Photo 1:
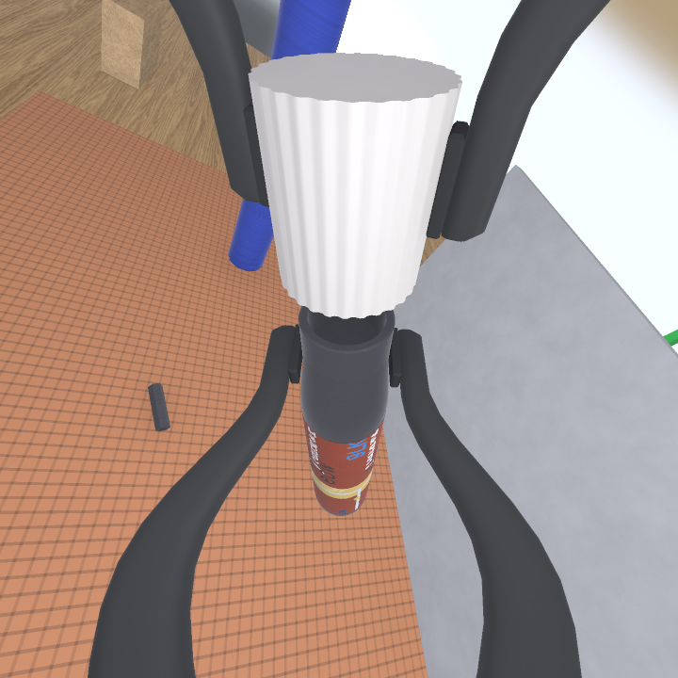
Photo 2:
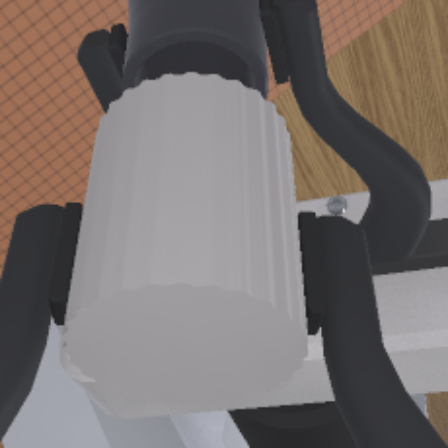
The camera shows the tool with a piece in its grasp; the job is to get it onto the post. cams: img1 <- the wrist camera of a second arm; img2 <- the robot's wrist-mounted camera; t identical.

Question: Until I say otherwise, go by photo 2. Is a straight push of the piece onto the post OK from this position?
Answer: Yes. It's lined up and straight, so push it straight on.
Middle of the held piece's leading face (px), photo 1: [348, 270]
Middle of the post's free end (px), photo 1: [346, 314]
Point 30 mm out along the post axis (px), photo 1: [351, 182]
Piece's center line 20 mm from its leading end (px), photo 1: [352, 166]
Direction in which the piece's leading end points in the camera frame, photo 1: [-0.02, 0.66, 0.75]
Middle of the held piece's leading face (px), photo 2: [192, 150]
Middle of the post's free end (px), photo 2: [195, 91]
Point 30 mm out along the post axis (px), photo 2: [188, 250]
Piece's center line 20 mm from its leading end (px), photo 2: [188, 267]
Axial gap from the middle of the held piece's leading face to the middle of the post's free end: 12.4 mm
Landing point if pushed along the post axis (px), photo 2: [195, 91]
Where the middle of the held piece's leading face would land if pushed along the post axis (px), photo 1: [346, 314]
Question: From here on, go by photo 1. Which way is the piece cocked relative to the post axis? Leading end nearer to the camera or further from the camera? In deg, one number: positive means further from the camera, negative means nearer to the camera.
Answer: 0
